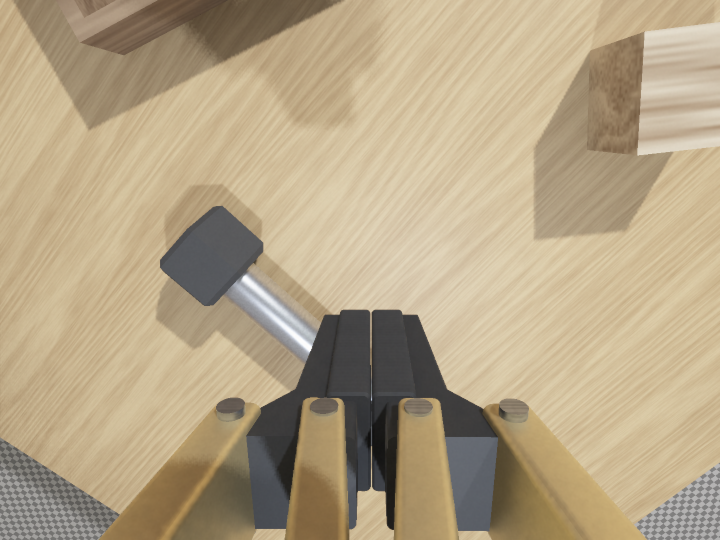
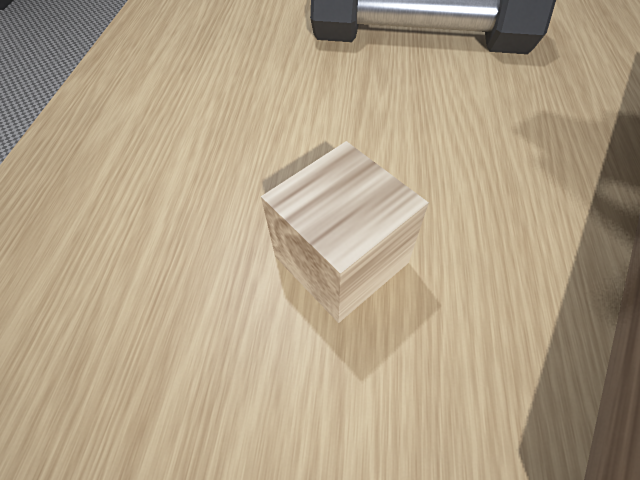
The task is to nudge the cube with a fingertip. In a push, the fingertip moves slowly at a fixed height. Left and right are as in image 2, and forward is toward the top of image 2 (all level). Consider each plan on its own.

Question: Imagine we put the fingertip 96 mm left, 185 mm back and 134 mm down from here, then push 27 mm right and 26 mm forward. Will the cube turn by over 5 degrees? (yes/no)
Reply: yes

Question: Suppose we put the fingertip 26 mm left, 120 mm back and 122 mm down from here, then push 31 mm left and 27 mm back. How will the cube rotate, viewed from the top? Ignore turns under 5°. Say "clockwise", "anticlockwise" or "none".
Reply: clockwise

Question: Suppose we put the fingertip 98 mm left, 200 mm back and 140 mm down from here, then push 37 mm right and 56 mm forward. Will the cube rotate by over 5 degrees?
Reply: Yes.

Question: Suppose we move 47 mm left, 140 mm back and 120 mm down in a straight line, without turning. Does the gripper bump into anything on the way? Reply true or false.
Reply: true

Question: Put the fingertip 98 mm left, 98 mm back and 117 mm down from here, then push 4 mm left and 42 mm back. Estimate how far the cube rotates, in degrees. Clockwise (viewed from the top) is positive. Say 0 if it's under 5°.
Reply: -28

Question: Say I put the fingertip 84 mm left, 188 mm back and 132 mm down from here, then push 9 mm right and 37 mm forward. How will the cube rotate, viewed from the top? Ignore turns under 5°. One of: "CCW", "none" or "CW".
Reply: CCW

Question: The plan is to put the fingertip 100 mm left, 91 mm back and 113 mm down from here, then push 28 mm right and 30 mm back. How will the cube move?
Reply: It slides, and turns clockwise by about 15° (seen from above).

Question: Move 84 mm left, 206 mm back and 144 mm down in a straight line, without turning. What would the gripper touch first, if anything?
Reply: The cube

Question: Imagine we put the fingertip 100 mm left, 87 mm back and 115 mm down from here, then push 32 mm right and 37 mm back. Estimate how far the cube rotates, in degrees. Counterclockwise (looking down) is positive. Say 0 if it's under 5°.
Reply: -18

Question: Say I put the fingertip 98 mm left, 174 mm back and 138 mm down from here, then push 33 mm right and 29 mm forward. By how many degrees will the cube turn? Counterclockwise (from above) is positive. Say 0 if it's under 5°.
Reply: 33
